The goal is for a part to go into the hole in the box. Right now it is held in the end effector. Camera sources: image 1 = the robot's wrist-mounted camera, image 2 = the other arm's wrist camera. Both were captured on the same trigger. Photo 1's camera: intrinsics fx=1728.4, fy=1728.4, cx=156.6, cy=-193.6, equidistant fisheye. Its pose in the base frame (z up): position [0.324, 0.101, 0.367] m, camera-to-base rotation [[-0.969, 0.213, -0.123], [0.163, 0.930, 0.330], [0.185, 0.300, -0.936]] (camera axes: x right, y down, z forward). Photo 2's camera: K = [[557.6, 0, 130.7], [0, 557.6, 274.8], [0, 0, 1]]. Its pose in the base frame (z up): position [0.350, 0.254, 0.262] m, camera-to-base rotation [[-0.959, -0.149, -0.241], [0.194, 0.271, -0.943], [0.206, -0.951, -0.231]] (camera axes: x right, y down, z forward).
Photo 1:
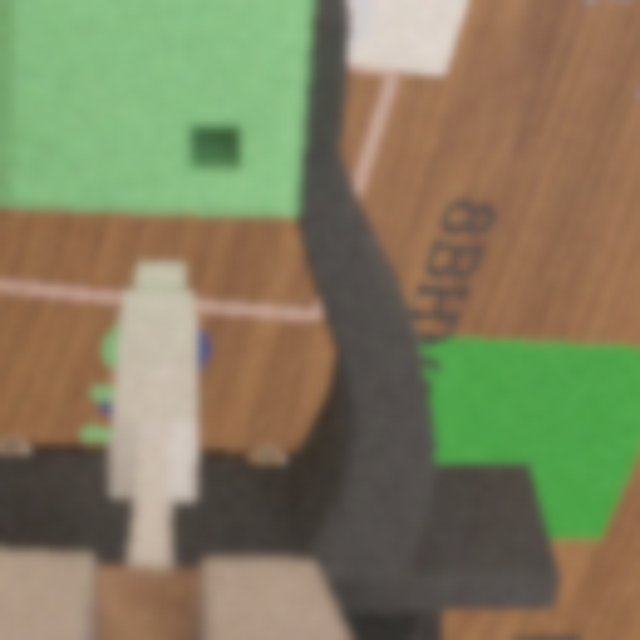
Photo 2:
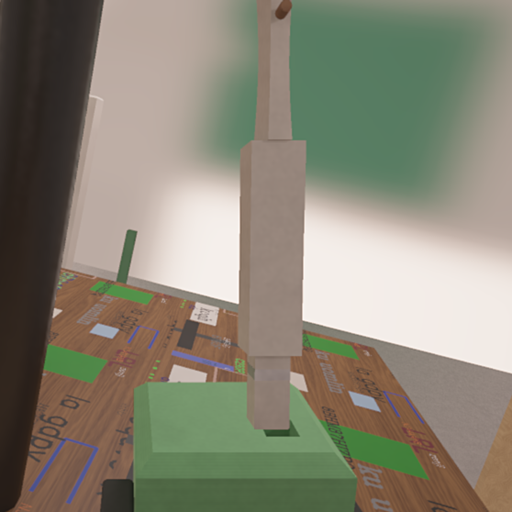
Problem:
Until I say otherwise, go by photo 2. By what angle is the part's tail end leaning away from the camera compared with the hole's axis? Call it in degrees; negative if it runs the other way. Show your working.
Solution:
If it were straight, the part would be seen about 62° from end-on
It's seen about 72° from end-on
Its tail end leans 72 - 62 = 10° farther from the camera, so its tip points closer to the camera
=> 10

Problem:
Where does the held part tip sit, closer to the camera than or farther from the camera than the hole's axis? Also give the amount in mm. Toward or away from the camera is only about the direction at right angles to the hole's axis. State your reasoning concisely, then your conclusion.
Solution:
Photo 2: tip at [267, 423], hole at [278, 427]
Photo 1: tip at [159, 283], hole at [215, 147]
Let g be the gap along the axis, d the offset away from photo 2's camera, and s the offset to the right in photo 2
s ≈ -1.6 mm
In photo 2 it looks 0.3 mm out along the axis: 0.88 g + 0.48 d = 0.3
In photo 1 it looks 12.9 mm out along the axis: 0.49 g - 0.82 d + 0.29 s = 12.9
Solving: g = 7.0 mm, d = -12.1 mm
=> 12.1 mm closer

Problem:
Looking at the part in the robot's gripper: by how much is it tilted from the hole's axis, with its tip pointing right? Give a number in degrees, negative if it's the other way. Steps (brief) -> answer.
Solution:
Tip at [267, 423]
30 mm back along its center line: [271, 186]
If it were straight, that would be at [283, 186]
The difference has a component of 13.3 px left
At about 8.66 px/mm, that's 13.3 / 8.66 = 1.5 mm
Its tail end leans asin(1.5 / 30) = 3° that way, so its tip points right
=> 3

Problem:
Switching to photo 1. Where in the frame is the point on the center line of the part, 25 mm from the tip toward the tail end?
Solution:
[155, 402]

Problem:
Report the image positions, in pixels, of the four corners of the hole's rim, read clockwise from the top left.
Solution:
[190, 124], [242, 125], [240, 170], [188, 169]

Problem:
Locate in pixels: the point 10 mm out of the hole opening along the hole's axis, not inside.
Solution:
[216, 201]

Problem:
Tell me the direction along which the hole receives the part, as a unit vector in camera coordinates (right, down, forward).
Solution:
[0.02, -0.31, 0.95]

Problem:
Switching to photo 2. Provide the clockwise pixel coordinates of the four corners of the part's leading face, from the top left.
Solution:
[246, 418], [279, 418], [289, 429], [254, 429]

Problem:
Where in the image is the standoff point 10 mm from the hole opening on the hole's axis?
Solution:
[283, 365]

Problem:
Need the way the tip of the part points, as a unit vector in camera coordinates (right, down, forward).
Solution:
[0.00, 1.00, 0.06]

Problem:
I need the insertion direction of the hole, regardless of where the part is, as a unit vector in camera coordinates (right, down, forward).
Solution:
[0.00, 0.97, 0.24]

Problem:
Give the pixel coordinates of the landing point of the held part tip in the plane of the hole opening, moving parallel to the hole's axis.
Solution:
[263, 471]

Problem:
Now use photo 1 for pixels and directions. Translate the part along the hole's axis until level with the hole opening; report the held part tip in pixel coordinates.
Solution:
[161, 245]
